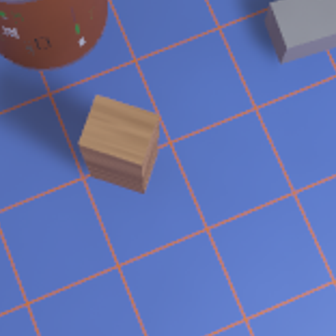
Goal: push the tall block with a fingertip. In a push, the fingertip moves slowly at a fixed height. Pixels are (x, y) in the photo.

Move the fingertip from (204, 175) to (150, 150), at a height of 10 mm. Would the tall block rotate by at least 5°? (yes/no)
yes
